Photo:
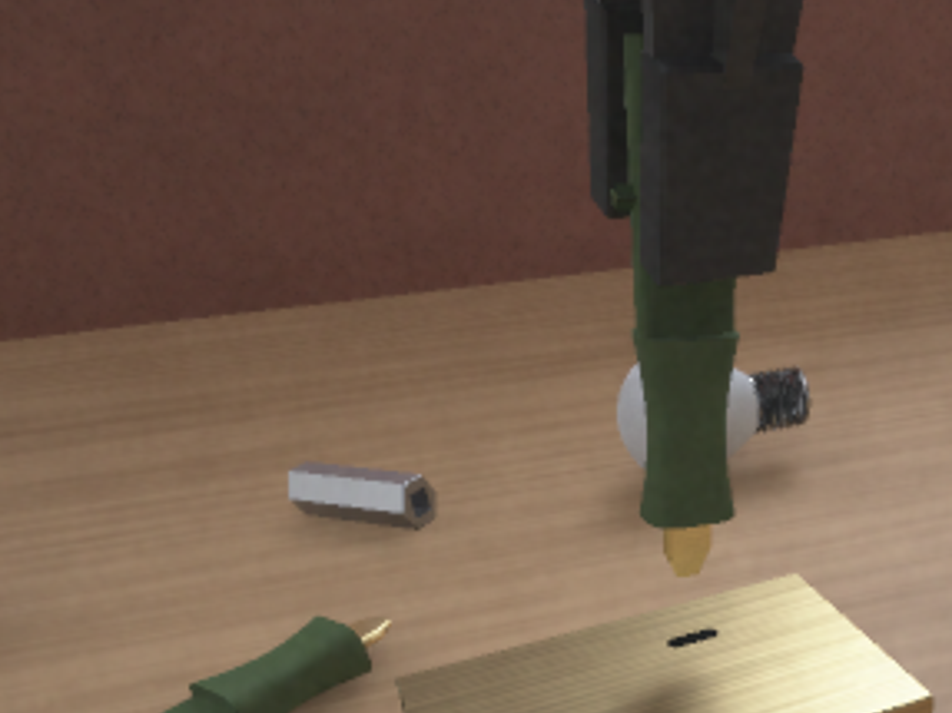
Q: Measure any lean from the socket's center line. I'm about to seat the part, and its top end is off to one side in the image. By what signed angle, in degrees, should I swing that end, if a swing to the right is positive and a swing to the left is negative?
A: -6°
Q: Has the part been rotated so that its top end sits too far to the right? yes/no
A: yes
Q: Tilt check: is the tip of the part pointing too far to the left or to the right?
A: left
